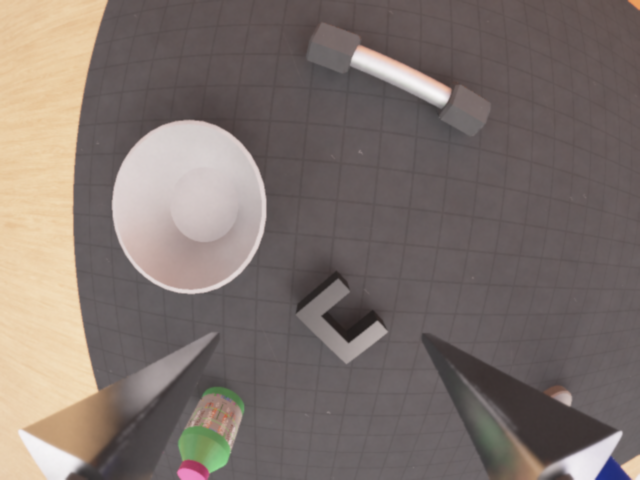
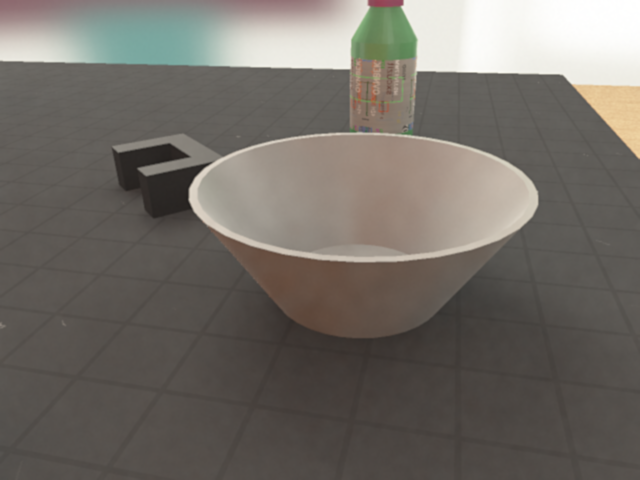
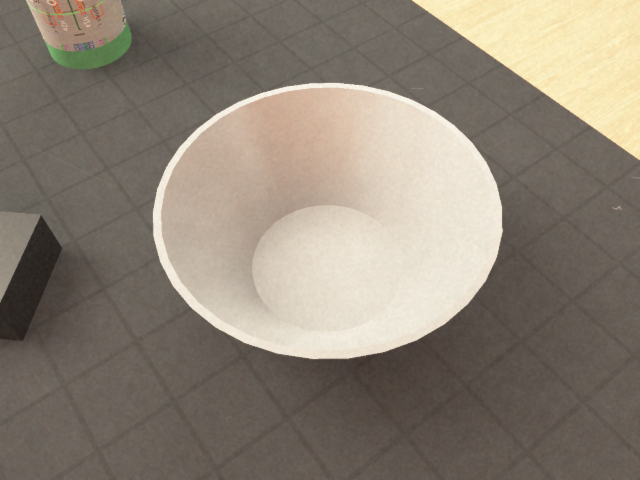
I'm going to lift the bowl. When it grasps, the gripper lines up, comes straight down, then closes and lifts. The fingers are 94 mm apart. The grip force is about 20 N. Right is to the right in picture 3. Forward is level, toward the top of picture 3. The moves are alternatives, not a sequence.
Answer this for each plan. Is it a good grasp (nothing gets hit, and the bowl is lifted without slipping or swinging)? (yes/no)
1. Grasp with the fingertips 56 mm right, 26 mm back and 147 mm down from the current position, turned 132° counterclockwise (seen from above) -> no
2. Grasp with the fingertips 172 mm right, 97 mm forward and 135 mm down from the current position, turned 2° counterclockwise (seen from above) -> no
